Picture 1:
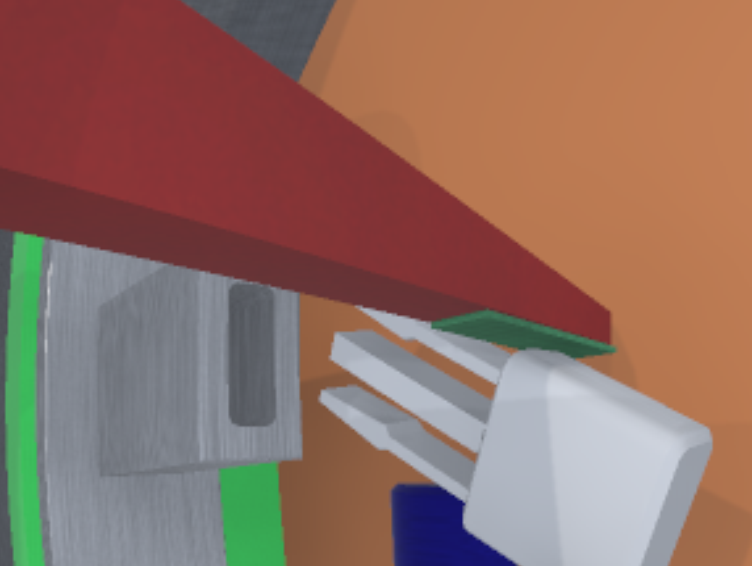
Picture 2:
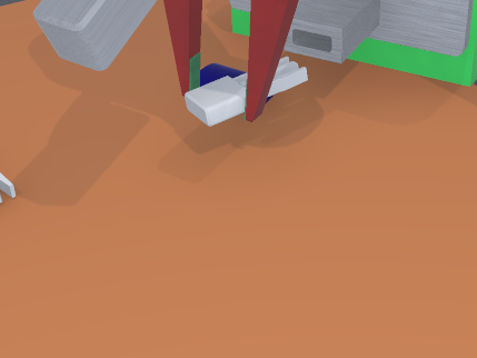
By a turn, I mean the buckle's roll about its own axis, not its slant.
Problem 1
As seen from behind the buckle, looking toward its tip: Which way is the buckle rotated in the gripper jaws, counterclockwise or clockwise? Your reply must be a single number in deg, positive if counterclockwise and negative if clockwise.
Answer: 14.1

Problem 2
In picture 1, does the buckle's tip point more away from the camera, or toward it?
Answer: away

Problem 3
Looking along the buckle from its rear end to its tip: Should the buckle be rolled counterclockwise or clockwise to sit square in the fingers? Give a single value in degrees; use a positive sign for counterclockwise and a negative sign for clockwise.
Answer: -14.1

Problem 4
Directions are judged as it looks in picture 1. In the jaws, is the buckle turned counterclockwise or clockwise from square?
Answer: counterclockwise

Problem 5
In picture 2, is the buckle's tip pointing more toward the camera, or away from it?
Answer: away
